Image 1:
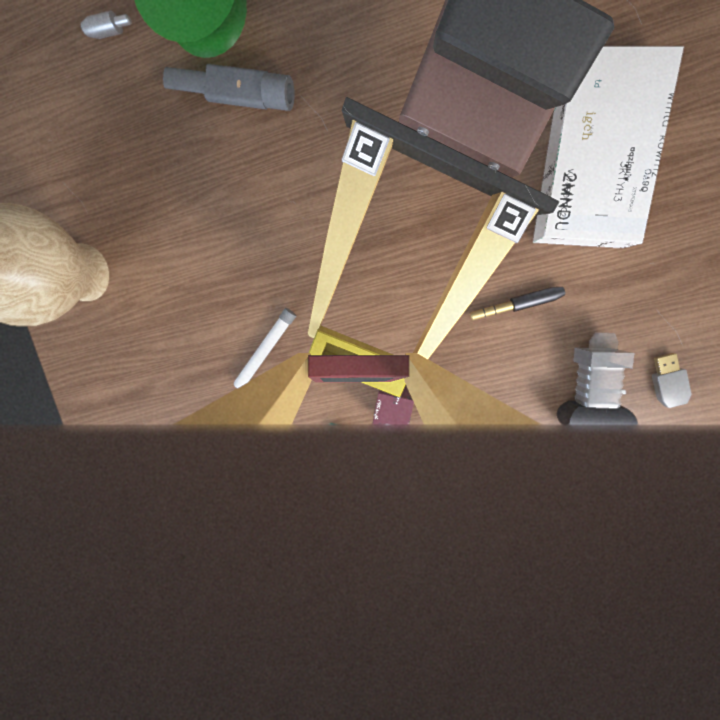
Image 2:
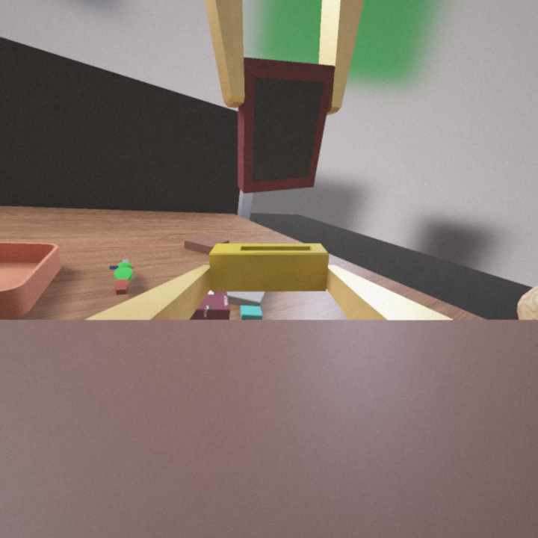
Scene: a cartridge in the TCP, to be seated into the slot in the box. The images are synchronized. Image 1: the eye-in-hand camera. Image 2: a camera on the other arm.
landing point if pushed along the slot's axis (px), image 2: (276, 248)
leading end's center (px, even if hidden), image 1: (353, 374)
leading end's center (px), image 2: (276, 187)
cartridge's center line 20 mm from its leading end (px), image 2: (281, 139)
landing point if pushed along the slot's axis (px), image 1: (353, 360)
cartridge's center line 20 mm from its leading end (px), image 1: (355, 371)
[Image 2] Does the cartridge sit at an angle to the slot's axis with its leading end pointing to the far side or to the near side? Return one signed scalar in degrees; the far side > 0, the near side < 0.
18
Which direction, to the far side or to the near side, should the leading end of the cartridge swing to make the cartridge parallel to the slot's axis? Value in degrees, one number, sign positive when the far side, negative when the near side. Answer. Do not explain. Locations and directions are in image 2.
-18
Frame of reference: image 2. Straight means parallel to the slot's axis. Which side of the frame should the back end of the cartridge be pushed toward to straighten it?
Left
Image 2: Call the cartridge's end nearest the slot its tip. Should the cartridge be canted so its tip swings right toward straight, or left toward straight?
Right
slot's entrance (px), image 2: (276, 248)
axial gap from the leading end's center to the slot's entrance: 29 mm
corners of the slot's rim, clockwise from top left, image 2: (241, 246), (310, 246), (313, 250), (239, 250)
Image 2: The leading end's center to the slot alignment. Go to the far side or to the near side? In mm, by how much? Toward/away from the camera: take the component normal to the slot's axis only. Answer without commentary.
0 mm
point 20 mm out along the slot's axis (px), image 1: (353, 369)
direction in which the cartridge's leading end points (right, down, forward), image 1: [-0.07, 0.10, 0.99]
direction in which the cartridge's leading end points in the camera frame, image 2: [-0.07, 0.78, 0.62]
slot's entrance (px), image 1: (353, 360)
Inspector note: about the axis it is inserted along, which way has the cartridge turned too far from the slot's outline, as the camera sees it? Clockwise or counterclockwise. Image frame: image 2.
counterclockwise
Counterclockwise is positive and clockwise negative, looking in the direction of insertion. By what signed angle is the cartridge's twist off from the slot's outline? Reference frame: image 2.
+22°
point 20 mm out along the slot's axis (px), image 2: (276, 206)
